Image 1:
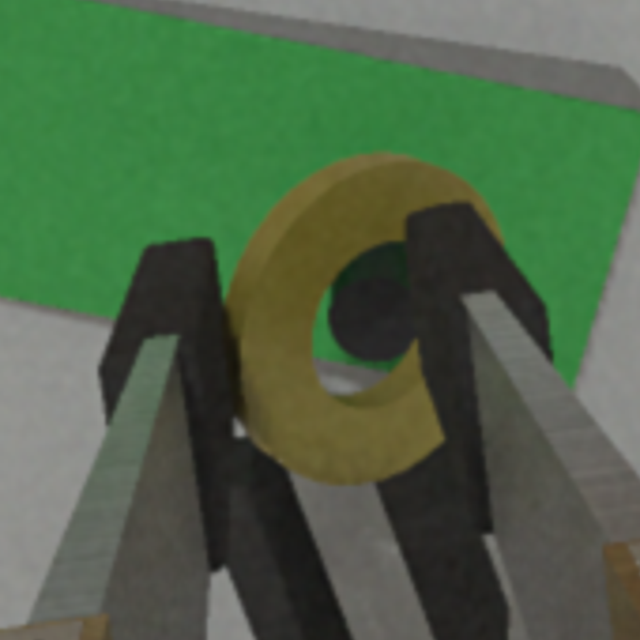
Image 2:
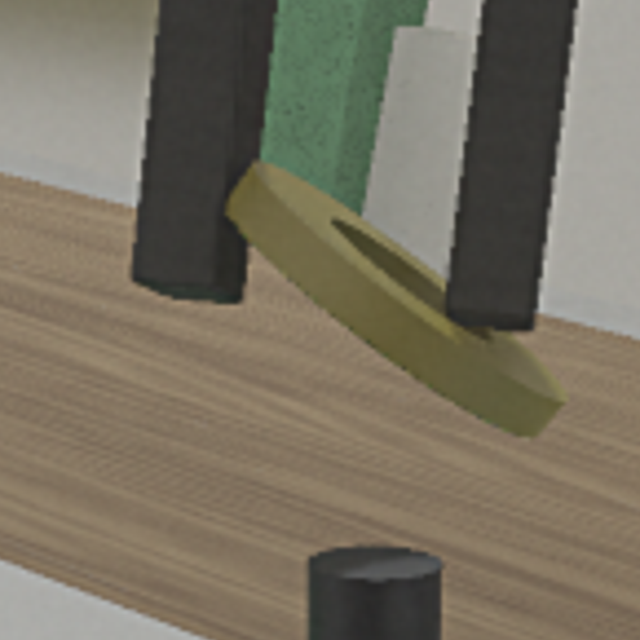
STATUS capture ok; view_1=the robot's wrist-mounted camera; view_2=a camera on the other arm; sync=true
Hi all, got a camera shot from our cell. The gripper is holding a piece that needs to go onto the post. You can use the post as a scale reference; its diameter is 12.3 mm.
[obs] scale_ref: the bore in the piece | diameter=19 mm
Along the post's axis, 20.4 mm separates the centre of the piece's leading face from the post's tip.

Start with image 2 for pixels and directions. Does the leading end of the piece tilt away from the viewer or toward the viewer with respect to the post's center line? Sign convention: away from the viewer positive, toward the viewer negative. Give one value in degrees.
2
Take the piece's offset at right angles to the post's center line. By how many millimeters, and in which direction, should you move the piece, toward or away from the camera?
12.2 mm toward the camera
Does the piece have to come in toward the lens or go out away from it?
in
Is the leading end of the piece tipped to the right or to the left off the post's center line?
Left
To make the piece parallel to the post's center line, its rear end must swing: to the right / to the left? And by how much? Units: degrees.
Left, 36 deg
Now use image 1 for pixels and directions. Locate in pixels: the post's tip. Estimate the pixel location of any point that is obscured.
[375, 320]
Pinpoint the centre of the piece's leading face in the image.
[359, 312]
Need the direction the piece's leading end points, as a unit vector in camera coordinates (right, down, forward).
[-0.56, -0.17, 0.81]
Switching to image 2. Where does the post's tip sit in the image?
[374, 561]
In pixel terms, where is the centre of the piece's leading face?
[382, 318]
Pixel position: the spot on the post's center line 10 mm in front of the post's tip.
[376, 453]
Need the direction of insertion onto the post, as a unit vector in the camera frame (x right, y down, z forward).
[0.02, 0.96, 0.29]
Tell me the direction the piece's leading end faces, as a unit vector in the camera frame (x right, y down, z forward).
[-0.57, 0.75, 0.34]
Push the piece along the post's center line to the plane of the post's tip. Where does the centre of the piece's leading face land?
[378, 530]
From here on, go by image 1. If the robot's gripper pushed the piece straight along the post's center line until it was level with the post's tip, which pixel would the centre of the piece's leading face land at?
[358, 234]
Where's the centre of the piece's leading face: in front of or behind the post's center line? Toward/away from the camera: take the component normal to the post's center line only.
In front
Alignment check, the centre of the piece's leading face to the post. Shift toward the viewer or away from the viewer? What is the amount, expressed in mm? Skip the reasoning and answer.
Away, 12.1 mm
